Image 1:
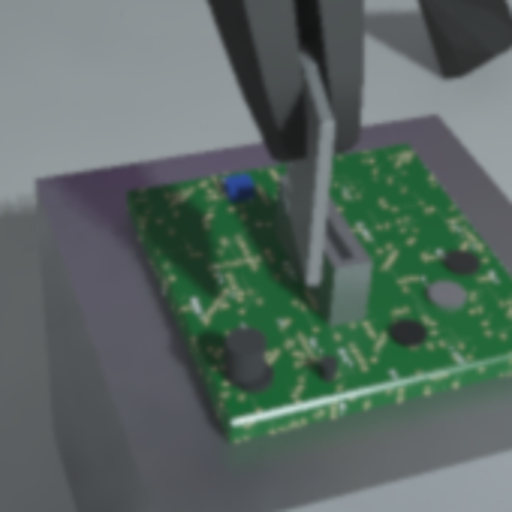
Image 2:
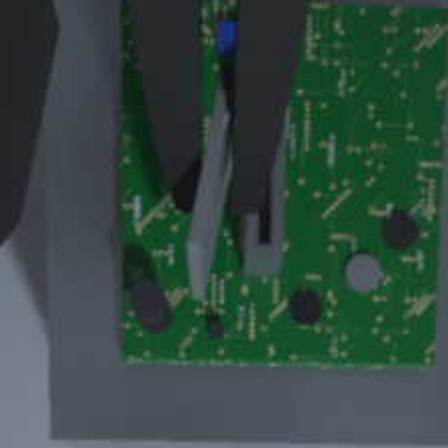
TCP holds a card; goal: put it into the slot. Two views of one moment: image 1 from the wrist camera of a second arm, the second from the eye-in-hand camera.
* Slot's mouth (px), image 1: (323, 217)
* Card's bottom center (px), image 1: (301, 240)
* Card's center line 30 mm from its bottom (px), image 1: (313, 92)
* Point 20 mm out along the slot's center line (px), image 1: (331, 127)
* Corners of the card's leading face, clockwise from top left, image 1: (284, 199), (295, 198), (319, 285), (307, 286)
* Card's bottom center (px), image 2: (212, 232)
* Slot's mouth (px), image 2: (265, 172)
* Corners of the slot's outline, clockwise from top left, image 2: (260, 101), (273, 102), (271, 242), (258, 242)
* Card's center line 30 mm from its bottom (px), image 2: (211, 161)
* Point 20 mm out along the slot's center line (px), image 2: (274, 122)
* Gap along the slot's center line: 0.0064 m
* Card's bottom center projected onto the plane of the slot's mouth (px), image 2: (212, 243)
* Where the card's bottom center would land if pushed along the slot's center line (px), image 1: (298, 268)
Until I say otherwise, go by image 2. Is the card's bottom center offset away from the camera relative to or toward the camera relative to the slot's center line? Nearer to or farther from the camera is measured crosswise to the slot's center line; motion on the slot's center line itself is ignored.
Toward
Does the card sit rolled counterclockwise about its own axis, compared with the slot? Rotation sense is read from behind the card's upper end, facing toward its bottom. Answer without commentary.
No
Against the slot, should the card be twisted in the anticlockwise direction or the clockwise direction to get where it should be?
anticlockwise
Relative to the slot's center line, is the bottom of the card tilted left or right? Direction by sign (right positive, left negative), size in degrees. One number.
0.0
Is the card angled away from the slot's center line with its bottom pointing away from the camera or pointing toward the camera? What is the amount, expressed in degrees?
0.0 deg
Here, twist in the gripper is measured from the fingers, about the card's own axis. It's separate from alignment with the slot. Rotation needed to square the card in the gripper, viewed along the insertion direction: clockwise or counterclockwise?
Counterclockwise
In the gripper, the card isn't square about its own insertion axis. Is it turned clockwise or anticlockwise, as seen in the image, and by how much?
clockwise, 11.6°
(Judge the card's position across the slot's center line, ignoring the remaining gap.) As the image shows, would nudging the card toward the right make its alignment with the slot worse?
No
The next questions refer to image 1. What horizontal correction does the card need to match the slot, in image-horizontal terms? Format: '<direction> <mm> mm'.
right 3.6 mm
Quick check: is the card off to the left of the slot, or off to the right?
It's off to the left.
